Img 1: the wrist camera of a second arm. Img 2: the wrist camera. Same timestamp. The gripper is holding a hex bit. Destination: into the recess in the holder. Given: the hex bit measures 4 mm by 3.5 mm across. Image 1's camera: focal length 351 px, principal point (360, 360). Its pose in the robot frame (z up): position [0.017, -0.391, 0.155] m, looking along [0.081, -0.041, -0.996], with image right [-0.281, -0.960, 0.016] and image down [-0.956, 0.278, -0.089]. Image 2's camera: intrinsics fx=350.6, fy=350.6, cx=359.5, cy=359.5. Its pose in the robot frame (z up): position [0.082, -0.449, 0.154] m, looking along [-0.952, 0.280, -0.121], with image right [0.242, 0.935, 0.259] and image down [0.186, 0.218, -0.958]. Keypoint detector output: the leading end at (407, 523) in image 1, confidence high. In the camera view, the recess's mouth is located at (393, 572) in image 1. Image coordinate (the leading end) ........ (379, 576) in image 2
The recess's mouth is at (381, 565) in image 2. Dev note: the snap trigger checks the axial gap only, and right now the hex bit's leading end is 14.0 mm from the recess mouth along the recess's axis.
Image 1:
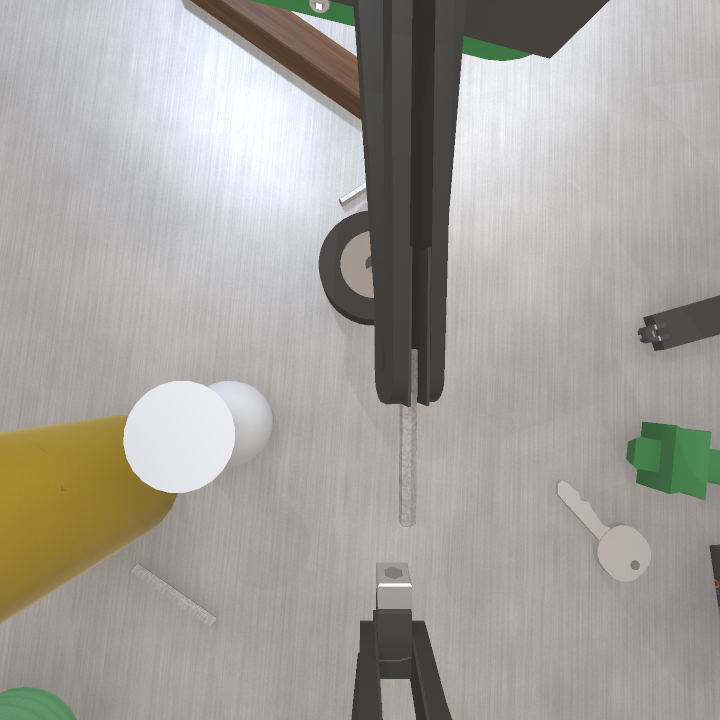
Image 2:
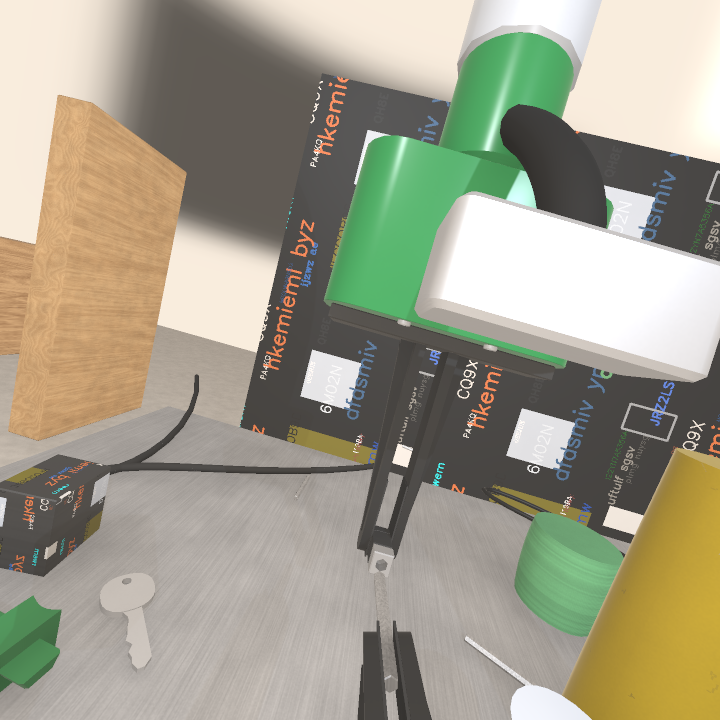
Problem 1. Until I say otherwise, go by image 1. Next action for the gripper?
Turn the hex bit 13 degrees clockwise, as seen from its tail end. Move the hex bit 3.2 mm left and 3.1 mm farther from the camera. Then guide it straight in.
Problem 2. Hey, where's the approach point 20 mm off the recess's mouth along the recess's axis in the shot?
(393, 491)
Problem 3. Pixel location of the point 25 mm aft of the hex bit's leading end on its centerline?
(408, 415)
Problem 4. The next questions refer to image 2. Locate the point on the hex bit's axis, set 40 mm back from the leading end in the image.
(390, 684)
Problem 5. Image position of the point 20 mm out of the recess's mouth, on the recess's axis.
(385, 600)
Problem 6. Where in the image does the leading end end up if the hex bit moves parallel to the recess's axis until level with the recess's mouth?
(376, 554)
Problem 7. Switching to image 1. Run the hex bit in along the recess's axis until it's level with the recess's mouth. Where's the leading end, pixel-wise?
(406, 582)
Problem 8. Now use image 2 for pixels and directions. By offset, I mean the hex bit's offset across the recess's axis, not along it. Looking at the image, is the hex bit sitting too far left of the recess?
Yes
